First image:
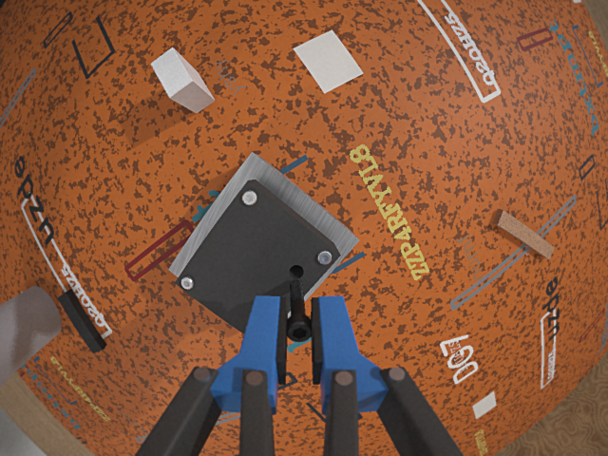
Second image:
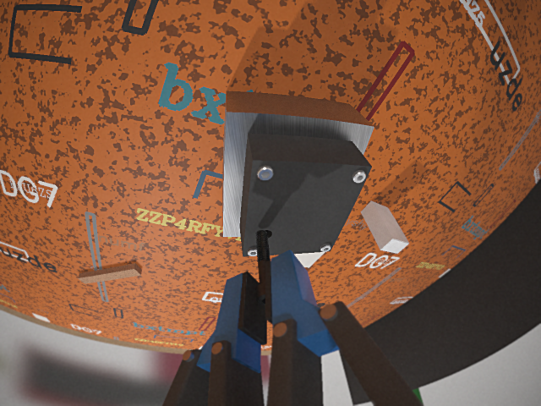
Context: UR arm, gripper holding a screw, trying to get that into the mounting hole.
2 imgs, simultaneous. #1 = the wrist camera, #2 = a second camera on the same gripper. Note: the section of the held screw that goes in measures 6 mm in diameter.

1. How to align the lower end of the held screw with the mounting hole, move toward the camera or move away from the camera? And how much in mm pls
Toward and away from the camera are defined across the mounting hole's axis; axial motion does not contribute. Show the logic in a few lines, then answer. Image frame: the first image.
The first image: leading end at (296, 284), mounting hole at (296, 271)
The second image: leading end at (261, 233), mounting hole at (265, 234)
Let g be the gap along the axis, d the offset away from the first image's camera, and s the offset to the right in the first image
s ≈ -0.3 mm
In the first image it looks 5.8 mm out along the axis: 0.35 g + 0.94 d = 5.8
In the second image it looks -0.8 mm out along the axis: 0.78 g - 0.55 d + 0.28 s = -0.8
Solving: g = 2.7 mm, d = 5.2 mm
So: toward, 5.2 mm
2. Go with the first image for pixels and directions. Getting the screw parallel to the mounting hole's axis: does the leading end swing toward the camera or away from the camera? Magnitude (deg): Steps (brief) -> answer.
Leading end at (296, 284)
30 mm back along its center line: (298, 321)
If it were straight, that would be at (297, 316)
The difference has a component of 6.0 px away from the camera
At about 2.3 px/mm, that's 6.0 / 2.3 = 2.6 mm
Its rear end leans asin(2.6 / 30) = 5° that way, so its leading end points toward the camera
So: away, 5°
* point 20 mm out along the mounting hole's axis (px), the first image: (297, 289)
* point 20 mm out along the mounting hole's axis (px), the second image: (271, 267)
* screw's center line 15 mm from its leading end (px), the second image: (263, 257)
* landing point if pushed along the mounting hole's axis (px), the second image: (260, 229)
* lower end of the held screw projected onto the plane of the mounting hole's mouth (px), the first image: (296, 282)
